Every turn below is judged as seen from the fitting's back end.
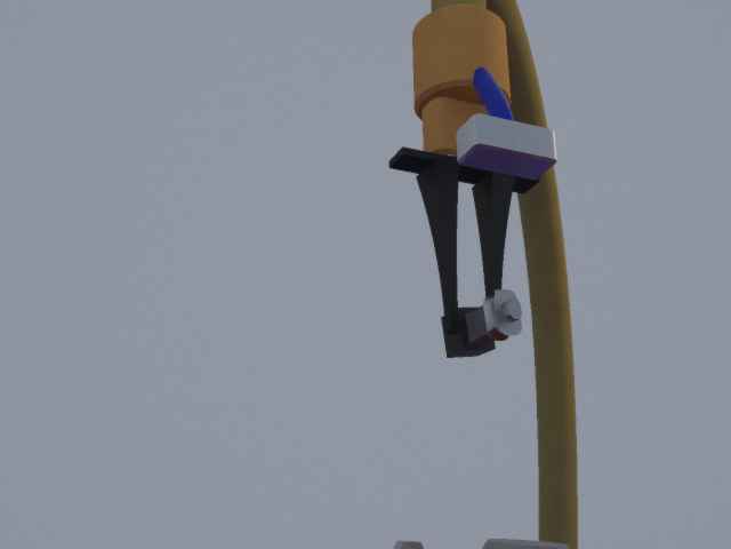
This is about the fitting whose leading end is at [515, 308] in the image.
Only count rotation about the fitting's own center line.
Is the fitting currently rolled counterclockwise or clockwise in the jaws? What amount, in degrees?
9° clockwise
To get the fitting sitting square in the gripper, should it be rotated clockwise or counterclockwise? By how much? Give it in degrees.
9° counterclockwise
